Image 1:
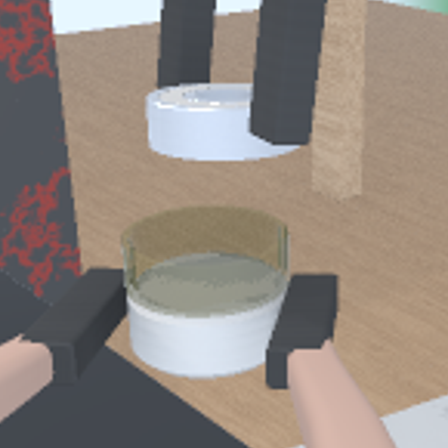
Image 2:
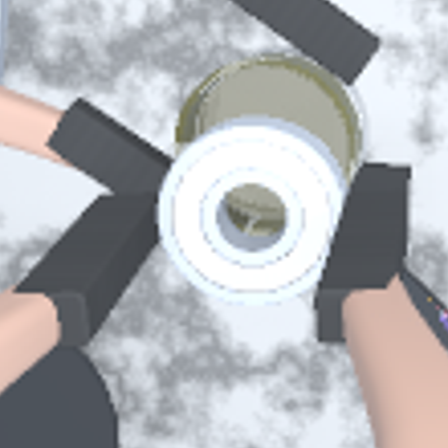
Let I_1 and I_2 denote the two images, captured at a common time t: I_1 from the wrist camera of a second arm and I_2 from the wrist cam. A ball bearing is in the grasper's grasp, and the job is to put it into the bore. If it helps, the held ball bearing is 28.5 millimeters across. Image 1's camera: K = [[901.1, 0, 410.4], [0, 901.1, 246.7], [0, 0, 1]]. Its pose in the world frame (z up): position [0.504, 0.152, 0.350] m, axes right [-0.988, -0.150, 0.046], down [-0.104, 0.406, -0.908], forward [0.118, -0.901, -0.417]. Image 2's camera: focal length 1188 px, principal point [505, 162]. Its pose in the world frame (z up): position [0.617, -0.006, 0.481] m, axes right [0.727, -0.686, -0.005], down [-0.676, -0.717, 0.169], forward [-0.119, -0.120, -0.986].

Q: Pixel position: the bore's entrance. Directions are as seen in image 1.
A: [206, 233]
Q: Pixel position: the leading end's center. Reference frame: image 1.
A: [226, 142]
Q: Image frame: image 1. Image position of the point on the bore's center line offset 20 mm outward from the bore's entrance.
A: [201, 133]
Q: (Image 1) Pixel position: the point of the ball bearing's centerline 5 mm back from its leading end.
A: [225, 116]
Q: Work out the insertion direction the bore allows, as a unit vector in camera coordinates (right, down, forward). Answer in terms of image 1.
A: [-0.04, 0.92, 0.40]
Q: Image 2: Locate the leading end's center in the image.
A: [259, 203]
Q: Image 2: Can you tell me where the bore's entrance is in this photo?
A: [265, 148]
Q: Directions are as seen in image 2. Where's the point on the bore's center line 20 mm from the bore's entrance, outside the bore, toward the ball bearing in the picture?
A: [241, 170]
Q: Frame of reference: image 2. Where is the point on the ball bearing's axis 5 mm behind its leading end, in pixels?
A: [255, 211]
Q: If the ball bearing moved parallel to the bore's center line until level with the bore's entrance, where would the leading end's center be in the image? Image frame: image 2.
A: [277, 182]
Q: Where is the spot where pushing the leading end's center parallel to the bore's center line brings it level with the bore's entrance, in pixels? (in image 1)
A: [229, 224]
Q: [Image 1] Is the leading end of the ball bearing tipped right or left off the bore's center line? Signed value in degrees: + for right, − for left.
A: 0.1
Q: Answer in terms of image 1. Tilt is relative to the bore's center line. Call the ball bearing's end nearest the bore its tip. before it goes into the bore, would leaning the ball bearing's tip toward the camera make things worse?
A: yes
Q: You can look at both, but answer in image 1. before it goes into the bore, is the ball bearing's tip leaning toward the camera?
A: yes
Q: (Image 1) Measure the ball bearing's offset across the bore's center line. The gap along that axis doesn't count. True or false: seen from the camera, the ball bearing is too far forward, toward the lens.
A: False
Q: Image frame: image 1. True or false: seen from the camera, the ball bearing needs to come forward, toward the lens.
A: True
